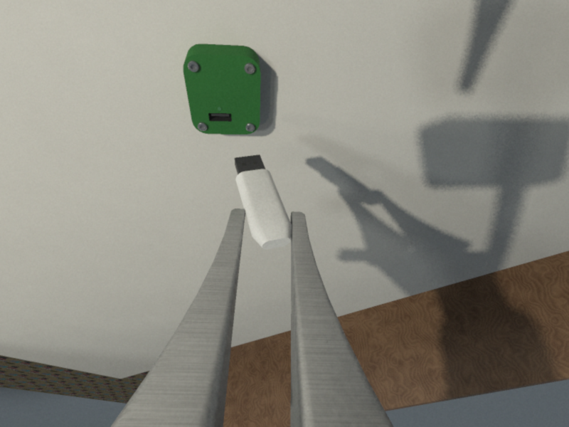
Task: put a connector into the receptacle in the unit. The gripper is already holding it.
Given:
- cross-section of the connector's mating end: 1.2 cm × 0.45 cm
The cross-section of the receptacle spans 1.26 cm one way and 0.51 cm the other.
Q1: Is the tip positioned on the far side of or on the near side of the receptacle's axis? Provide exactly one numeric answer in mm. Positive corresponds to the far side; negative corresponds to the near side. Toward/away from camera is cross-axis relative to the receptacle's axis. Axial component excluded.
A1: -4.5

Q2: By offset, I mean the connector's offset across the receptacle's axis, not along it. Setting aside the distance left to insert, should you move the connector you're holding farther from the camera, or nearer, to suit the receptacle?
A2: Farther

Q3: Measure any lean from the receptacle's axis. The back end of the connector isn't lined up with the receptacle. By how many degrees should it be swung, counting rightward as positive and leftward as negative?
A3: -12°

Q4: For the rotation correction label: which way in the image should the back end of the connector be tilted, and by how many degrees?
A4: Left, 12°

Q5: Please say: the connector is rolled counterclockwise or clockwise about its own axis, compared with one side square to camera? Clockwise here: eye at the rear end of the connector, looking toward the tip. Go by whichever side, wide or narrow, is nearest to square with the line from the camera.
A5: Clockwise
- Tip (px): (247, 159)
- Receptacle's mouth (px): (220, 117)
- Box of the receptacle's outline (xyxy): [208, 112, 231, 121]
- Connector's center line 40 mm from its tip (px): (269, 224)
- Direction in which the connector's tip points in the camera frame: [-0.29, -0.73, 0.62]
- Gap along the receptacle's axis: 41.4 mm
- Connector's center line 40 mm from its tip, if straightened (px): (248, 226)
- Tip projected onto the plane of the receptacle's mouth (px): (246, 112)
